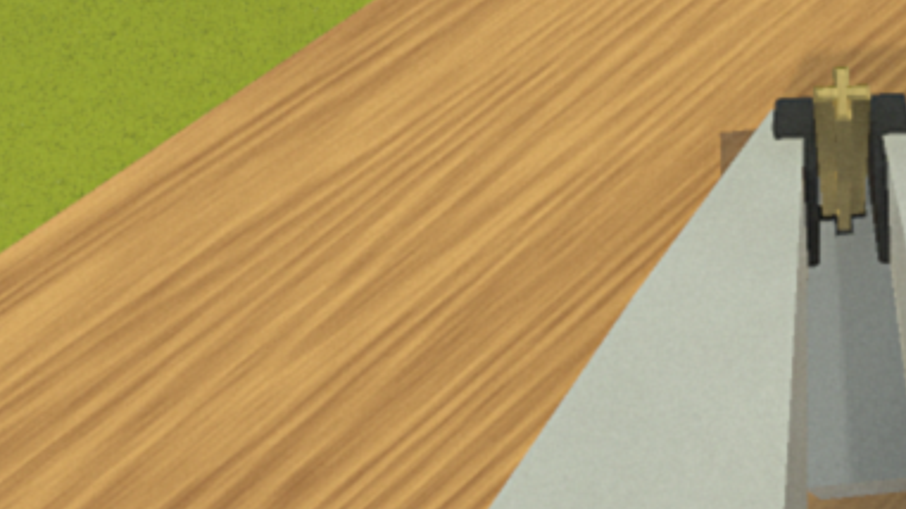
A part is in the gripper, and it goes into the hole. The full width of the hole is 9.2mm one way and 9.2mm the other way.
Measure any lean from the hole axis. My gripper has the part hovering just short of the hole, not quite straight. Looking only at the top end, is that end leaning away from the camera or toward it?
Toward the camera.
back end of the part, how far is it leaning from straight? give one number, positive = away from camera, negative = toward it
-2°
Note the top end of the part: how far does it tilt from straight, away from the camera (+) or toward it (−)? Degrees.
-2°
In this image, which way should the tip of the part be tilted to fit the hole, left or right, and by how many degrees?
Right, 3 degrees
